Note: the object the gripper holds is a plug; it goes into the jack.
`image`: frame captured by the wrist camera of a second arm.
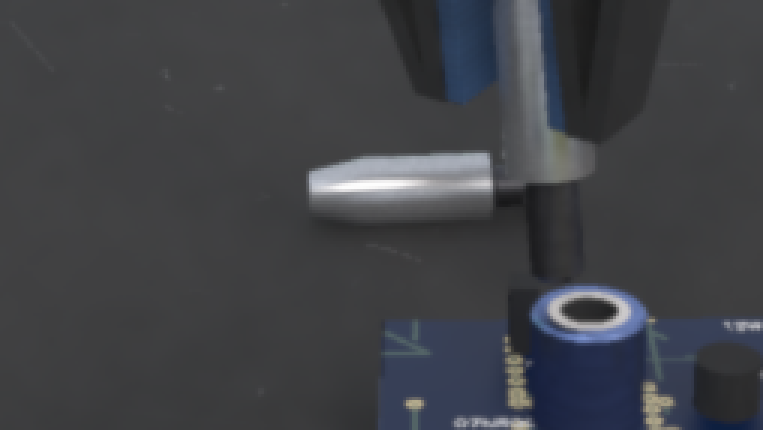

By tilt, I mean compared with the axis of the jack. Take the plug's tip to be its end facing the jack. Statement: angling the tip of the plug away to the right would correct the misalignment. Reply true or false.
false
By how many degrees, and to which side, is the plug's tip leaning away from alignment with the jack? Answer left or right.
5 degrees, right
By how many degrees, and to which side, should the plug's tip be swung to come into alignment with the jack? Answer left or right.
5 degrees, left
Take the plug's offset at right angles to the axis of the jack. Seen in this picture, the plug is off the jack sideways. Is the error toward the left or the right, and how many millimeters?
Toward the left, 3.2 mm
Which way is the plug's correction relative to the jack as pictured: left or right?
Right
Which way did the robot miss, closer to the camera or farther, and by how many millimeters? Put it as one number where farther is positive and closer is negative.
+2.3 mm
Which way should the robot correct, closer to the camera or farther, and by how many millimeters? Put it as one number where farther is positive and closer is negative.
-2.3 mm
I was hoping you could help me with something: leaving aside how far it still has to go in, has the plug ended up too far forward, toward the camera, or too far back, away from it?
back
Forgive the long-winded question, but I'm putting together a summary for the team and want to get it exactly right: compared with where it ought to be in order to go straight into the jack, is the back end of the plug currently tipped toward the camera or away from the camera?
Away
